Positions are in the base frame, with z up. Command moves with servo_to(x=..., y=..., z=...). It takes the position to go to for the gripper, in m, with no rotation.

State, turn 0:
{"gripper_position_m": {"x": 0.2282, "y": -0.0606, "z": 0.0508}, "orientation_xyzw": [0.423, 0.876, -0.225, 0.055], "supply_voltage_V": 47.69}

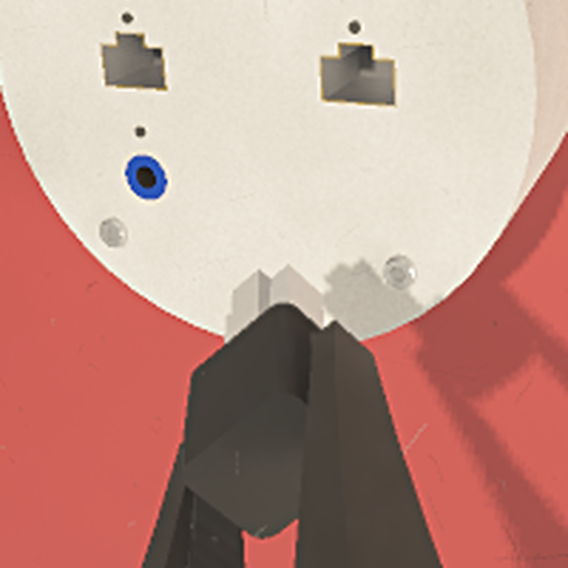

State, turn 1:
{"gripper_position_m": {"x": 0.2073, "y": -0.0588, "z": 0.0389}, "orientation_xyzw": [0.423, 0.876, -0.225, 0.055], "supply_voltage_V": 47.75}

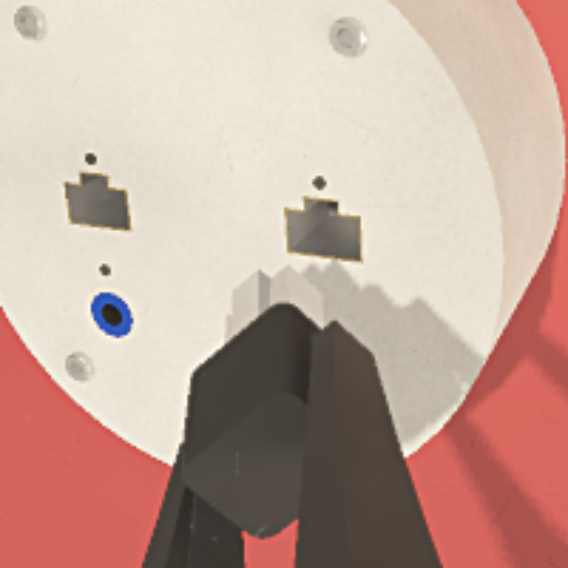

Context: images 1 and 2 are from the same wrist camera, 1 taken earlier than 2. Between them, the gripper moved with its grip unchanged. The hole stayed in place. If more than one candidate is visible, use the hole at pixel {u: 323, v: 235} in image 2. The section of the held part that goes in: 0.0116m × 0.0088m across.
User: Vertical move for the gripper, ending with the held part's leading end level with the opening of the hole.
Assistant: servo_to(x=0.2073, y=-0.0588, z=0.0218)
